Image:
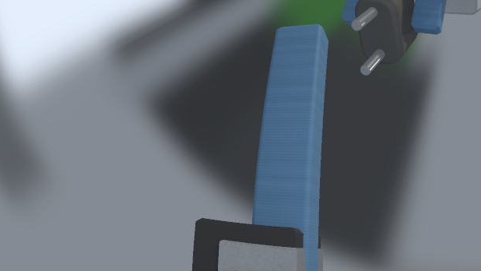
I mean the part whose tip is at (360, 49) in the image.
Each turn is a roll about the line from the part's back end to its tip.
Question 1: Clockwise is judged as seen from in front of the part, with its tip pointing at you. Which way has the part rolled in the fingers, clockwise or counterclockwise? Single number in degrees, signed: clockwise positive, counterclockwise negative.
-8
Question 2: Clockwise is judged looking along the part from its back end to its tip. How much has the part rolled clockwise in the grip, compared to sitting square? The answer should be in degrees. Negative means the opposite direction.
8
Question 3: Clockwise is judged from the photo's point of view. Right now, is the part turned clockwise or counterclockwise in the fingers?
Counterclockwise
